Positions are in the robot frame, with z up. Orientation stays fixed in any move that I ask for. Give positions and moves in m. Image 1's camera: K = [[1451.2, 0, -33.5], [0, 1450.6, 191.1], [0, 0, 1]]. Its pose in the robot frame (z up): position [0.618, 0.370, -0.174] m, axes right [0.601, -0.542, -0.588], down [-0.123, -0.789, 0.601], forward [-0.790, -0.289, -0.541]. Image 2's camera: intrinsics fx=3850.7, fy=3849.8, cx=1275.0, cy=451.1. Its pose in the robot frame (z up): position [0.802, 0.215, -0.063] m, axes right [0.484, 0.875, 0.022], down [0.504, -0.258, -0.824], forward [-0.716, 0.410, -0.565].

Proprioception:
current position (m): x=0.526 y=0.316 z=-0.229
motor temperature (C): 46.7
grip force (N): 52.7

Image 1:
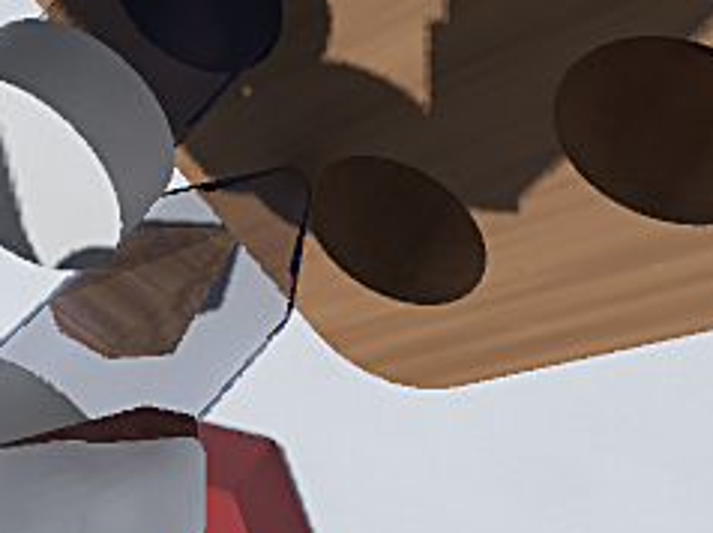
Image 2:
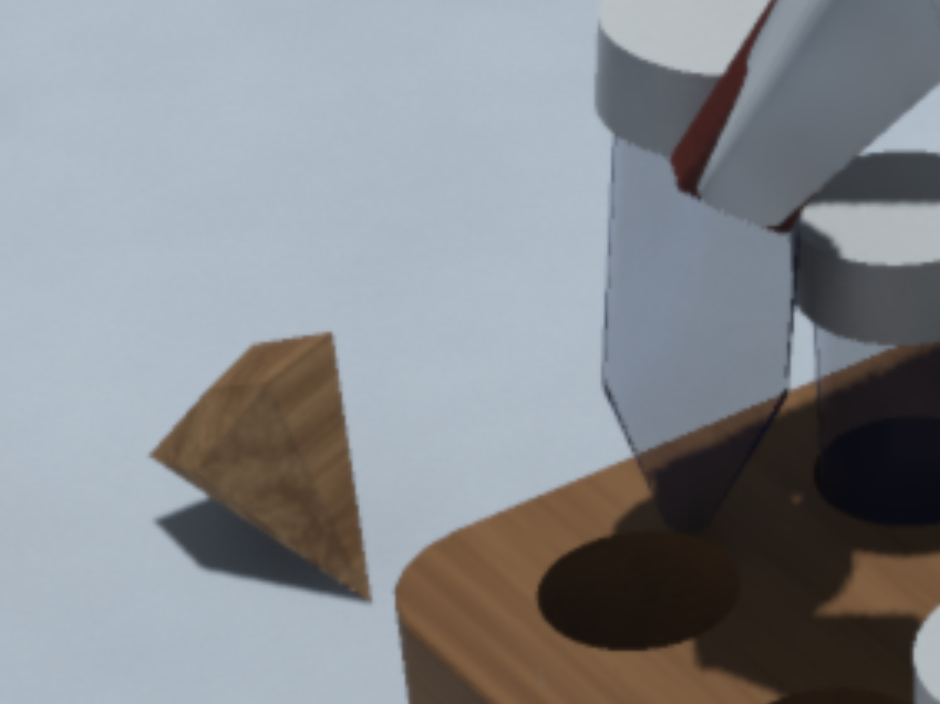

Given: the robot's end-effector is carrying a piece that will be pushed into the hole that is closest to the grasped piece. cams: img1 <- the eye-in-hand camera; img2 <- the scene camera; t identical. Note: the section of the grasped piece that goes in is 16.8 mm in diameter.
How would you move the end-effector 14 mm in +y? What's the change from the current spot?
x=0.000 y=0.014 z=0.000
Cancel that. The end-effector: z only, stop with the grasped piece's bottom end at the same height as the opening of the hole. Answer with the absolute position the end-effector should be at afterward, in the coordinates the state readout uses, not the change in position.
x=0.526 y=0.316 z=-0.230
